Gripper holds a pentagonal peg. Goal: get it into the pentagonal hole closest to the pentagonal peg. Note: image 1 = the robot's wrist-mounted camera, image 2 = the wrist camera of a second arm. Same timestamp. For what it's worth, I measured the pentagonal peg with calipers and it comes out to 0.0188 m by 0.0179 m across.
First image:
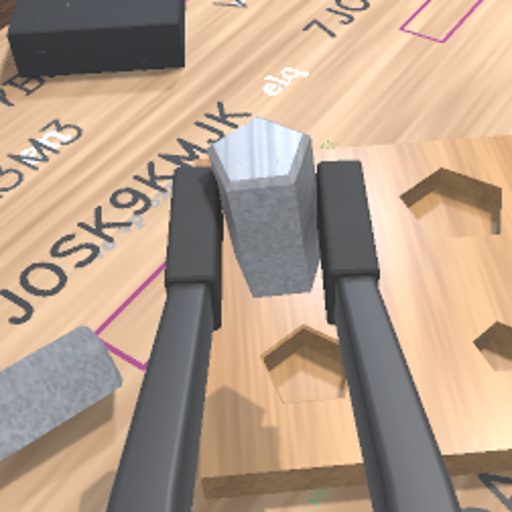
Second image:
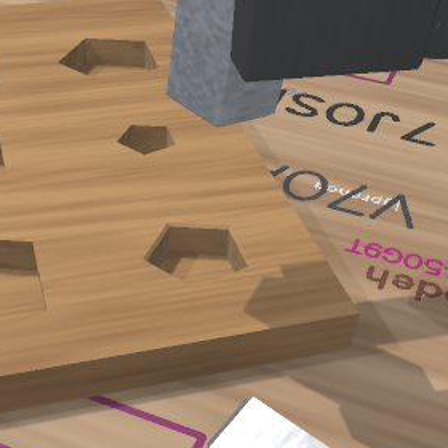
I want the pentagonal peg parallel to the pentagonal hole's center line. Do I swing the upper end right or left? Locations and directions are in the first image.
right
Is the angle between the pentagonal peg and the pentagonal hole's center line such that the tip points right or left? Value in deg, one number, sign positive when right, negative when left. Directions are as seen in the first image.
5
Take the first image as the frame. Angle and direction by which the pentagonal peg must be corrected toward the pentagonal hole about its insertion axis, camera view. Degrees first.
3° counterclockwise
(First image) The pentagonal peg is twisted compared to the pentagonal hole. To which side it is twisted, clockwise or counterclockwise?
Clockwise
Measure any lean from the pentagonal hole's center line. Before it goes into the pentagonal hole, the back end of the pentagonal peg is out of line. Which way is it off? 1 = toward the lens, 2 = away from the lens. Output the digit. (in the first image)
1
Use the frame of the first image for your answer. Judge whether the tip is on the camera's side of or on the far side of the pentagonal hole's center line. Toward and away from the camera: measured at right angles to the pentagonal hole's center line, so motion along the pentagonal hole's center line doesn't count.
camera's side
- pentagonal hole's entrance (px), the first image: (308, 364)
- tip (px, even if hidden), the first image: (280, 266)
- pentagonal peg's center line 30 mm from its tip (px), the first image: (261, 166)
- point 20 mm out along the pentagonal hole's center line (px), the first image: (309, 313)
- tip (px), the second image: (220, 100)
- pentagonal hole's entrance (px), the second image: (198, 251)
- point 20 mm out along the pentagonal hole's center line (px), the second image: (202, 170)
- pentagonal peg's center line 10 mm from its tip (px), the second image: (231, 44)
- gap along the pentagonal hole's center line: 37.3 mm
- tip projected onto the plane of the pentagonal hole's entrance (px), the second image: (208, 268)
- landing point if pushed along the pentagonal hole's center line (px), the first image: (284, 369)
